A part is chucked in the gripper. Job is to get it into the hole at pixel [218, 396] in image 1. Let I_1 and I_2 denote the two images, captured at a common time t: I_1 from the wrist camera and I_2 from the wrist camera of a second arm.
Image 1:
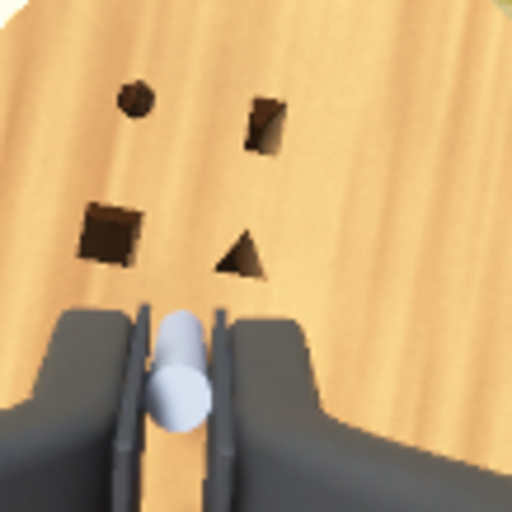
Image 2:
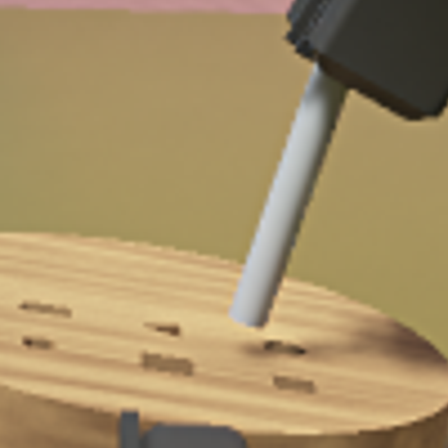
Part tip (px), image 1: (181, 333)
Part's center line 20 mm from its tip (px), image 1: (179, 359)
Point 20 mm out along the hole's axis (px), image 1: (246, 407)
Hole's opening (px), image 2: (284, 347)
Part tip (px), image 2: (247, 319)
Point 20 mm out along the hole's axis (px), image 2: (315, 190)
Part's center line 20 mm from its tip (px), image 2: (301, 164)
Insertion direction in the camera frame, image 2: [-0.17, 0.95, 0.24]
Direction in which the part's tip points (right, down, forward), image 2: [-0.30, 0.90, 0.31]
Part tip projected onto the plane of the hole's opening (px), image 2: (241, 353)
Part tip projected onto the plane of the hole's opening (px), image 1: (177, 333)
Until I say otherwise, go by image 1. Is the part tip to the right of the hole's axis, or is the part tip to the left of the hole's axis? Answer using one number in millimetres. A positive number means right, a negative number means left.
-4.4
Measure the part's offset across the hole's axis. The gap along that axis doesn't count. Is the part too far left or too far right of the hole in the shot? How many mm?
Left, 4.4 mm
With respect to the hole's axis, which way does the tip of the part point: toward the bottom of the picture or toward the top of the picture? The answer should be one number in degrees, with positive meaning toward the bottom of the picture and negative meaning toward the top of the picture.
-6
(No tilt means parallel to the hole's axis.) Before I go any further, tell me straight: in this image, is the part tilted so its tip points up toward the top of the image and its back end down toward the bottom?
Yes
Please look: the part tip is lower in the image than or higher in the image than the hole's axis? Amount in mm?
6.6 mm higher
